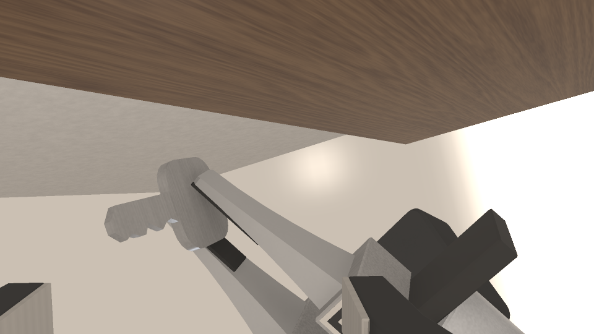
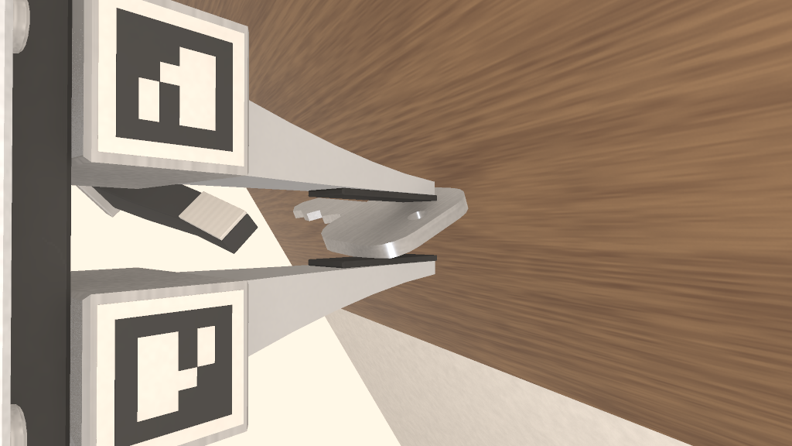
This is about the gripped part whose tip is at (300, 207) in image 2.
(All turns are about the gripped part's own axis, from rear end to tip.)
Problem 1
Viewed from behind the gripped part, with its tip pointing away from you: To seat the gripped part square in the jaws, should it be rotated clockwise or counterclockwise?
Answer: Clockwise
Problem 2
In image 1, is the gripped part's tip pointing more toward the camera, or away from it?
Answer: Toward
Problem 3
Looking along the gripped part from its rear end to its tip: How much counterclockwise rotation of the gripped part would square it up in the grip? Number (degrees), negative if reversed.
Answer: -27
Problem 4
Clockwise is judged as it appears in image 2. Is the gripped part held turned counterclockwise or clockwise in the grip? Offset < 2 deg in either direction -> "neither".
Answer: Counterclockwise
